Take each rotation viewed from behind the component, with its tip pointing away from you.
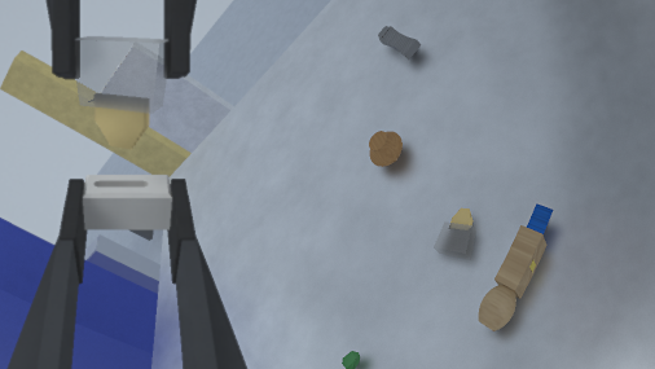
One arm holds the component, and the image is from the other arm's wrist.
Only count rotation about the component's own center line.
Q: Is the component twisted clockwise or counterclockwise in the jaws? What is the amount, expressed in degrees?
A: Clockwise, 24°
